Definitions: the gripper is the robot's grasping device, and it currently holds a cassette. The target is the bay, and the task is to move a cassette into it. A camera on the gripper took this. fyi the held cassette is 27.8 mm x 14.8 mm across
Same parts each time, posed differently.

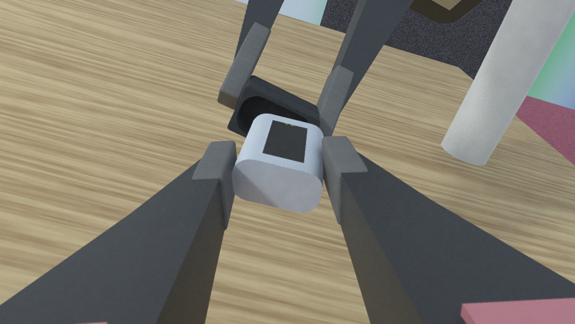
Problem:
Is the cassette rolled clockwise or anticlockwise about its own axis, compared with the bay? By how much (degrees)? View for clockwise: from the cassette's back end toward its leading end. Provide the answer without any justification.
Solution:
Anticlockwise, 13°
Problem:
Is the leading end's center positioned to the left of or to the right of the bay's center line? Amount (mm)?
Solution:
Right, 6 mm
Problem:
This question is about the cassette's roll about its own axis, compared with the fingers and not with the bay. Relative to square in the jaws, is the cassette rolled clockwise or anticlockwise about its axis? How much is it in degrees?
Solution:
Clockwise, 14°
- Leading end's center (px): (286, 136)
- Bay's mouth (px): (273, 125)
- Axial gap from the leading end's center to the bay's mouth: 7 mm

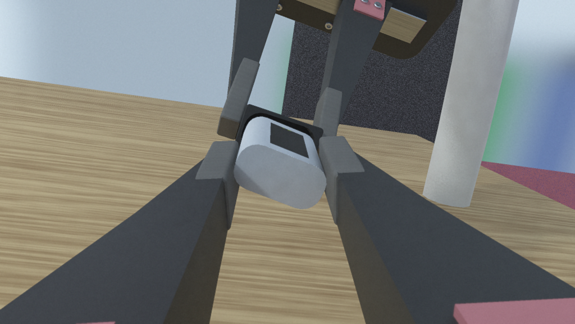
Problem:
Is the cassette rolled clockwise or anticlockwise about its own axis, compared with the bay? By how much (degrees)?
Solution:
Clockwise, 4°
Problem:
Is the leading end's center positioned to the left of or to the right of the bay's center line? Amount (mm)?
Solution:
0 mm
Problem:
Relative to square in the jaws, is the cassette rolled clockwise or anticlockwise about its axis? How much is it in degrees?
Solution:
Clockwise, 25°
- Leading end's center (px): (278, 143)
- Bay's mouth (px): (278, 139)
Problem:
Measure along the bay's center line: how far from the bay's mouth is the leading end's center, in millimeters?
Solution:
Hard to tell when looking along the axis: roughly 2 to 19 mm. A look from the side would help.

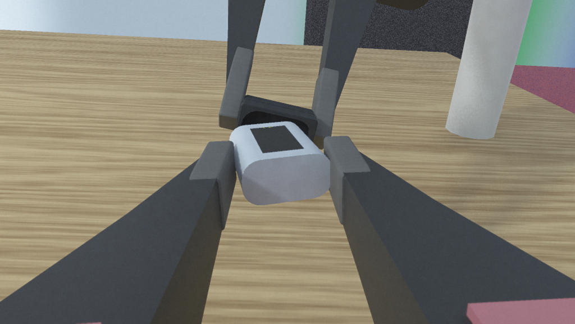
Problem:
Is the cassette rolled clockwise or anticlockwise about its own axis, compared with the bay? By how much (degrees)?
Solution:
Anticlockwise, 15°
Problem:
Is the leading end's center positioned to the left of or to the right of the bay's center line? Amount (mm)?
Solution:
Left, 4 mm
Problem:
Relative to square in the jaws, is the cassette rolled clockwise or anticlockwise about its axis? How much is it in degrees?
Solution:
0°
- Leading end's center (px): (265, 142)
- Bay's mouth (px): (275, 134)
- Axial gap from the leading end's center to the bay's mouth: 15 mm

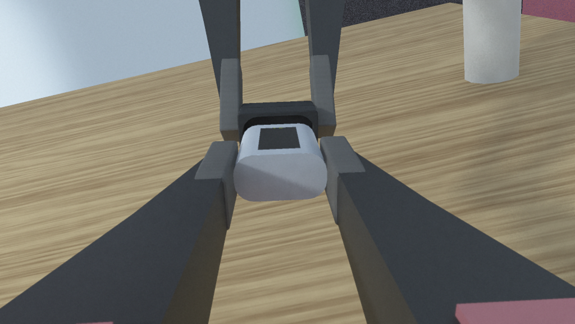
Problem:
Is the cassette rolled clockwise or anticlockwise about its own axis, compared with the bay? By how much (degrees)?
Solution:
0°
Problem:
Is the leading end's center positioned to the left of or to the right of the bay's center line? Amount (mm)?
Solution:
0 mm
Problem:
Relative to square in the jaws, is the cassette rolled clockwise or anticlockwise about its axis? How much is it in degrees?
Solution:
0°
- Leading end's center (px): (278, 143)
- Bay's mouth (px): (278, 135)
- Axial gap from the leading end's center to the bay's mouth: 11 mm

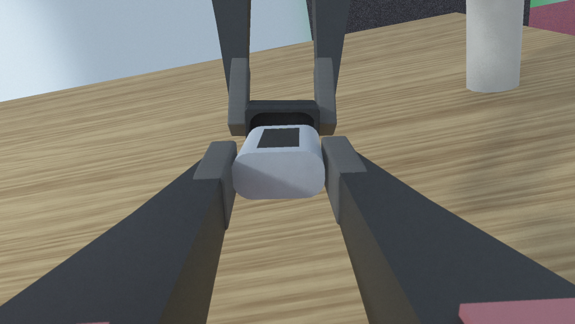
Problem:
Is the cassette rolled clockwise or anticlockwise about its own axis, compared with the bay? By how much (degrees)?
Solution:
Anticlockwise, 2°
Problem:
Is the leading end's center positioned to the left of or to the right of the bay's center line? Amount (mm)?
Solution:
0 mm
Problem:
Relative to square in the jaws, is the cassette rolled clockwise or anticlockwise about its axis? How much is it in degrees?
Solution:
0°
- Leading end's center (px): (283, 144)
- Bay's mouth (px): (282, 131)
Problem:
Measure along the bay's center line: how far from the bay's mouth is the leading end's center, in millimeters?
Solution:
Hard to tell when looking along the axis: roughly 18 to 37 mm. A look from the side would help.

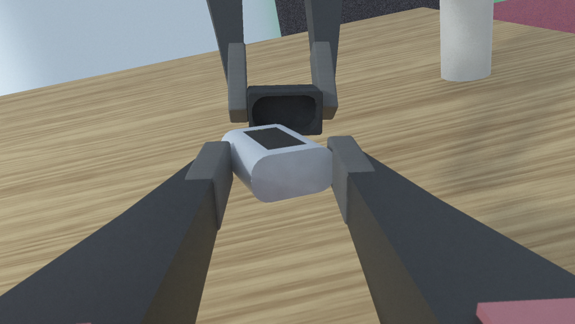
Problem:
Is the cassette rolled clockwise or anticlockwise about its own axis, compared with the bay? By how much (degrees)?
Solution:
Anticlockwise, 1°
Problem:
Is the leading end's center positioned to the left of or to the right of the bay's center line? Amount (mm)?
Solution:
Left, 14 mm
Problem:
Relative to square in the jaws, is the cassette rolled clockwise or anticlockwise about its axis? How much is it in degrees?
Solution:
0°
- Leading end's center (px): (256, 145)
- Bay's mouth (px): (285, 114)
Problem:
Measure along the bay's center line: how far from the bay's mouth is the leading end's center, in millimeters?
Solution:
Hard to tell when looking along the axis: roughly 20 to 38 mm. A look from the side would help.

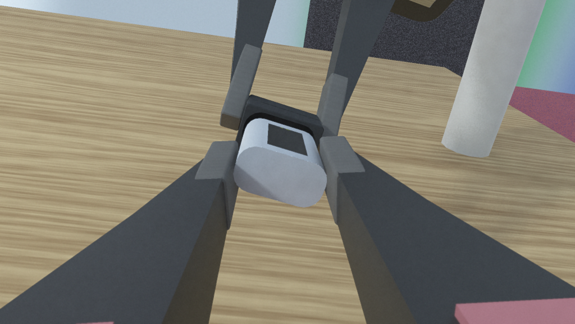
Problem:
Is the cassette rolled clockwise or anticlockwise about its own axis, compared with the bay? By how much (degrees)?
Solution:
0°
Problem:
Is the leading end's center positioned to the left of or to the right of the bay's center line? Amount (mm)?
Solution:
0 mm
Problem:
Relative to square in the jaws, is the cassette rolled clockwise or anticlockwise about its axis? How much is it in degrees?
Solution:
Clockwise, 20°
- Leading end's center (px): (278, 143)
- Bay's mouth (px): (278, 138)
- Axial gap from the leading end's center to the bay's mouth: 7 mm

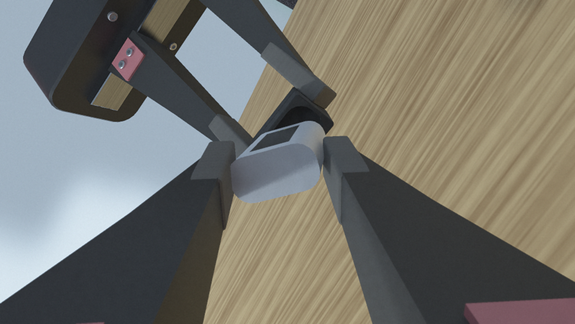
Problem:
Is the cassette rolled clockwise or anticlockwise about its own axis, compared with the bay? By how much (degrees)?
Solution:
Clockwise, 34°
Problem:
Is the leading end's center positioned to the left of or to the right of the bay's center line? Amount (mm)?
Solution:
0 mm
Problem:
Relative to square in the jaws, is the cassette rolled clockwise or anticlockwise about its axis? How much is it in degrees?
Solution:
Anticlockwise, 15°
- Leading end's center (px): (290, 145)
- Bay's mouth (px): (291, 140)
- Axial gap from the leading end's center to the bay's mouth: 8 mm
